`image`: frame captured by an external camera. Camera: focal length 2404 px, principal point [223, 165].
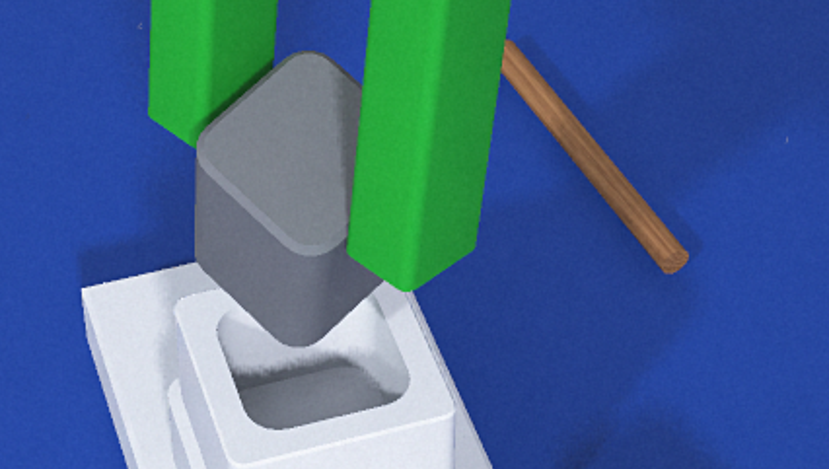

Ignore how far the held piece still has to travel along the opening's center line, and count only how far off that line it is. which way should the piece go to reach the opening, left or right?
right
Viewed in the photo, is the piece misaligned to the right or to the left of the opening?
Left
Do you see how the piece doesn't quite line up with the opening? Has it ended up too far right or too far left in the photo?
It's ended up too far left.
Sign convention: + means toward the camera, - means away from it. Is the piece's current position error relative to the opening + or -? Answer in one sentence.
The error is -.
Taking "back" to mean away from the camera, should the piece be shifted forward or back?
forward
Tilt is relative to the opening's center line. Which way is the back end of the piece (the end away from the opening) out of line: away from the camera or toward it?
Toward it
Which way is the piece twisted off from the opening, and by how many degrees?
Counterclockwise, 29°
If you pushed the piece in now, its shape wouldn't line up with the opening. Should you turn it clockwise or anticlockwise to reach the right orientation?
Turn it clockwise.
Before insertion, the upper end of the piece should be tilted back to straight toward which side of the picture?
Left
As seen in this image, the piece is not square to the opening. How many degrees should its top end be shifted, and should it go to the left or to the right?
3 degrees, to the left
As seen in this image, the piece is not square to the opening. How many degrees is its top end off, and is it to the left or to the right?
3 degrees, to the right
